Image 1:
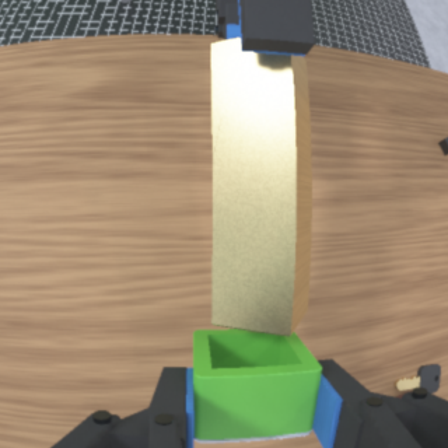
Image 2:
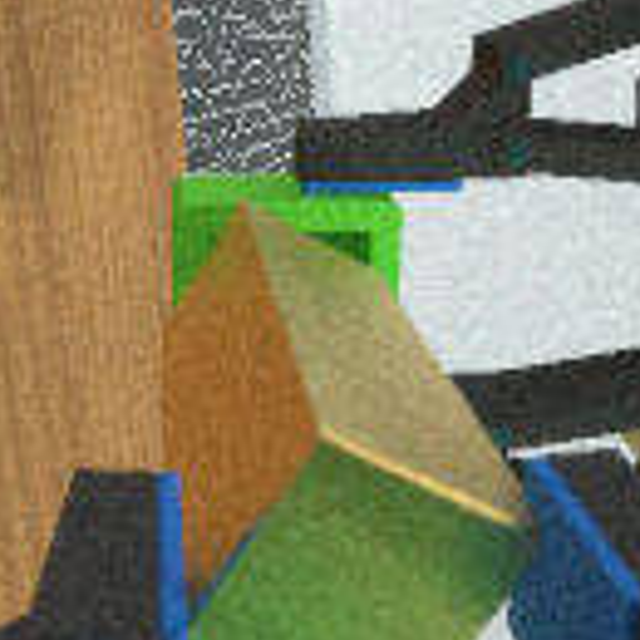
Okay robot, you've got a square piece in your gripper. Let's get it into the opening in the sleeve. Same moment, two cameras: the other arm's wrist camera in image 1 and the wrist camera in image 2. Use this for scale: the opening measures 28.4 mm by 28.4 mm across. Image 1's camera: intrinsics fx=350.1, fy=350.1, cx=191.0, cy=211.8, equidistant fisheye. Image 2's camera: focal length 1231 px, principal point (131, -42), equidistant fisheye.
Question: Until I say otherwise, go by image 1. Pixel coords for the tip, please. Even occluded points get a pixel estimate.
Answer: (262, 319)
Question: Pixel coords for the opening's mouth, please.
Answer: (250, 348)
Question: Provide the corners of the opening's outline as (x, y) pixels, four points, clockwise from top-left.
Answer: (207, 334), (281, 331), (302, 363), (211, 368)
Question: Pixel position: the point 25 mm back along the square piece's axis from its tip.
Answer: (265, 248)
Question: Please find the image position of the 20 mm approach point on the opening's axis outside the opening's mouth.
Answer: (253, 293)
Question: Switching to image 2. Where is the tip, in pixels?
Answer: (269, 302)
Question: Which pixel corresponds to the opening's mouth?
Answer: (287, 311)
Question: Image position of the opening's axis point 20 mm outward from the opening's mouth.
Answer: (301, 349)
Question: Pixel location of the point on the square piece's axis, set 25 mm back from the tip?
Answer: (285, 354)
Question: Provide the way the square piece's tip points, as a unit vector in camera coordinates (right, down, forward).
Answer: [0.01, -0.03, 1.00]
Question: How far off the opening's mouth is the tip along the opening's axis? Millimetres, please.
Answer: 9.2 mm
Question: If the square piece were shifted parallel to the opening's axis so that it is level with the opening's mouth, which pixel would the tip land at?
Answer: (264, 286)
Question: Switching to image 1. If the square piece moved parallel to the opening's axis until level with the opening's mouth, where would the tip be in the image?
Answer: (261, 343)
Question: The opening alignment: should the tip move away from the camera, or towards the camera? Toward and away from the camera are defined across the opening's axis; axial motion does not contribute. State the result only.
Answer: Towards
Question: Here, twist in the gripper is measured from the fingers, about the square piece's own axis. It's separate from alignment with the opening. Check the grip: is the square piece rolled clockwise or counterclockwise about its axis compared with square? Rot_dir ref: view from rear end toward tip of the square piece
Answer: Clockwise
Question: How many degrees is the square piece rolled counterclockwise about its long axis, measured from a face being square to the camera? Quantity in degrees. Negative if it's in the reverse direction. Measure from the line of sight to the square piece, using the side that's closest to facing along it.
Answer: -17
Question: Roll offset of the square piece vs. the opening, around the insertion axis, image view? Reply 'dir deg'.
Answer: cw 29
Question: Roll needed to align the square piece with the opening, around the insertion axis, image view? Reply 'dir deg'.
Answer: ccw 29
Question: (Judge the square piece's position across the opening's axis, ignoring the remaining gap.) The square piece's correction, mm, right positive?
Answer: -3.6 mm
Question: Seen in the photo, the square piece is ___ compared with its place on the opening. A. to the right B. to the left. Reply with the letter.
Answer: A
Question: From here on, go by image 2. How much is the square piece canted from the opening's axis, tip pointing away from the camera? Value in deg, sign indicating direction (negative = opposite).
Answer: 0
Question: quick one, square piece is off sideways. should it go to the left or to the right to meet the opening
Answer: to the right
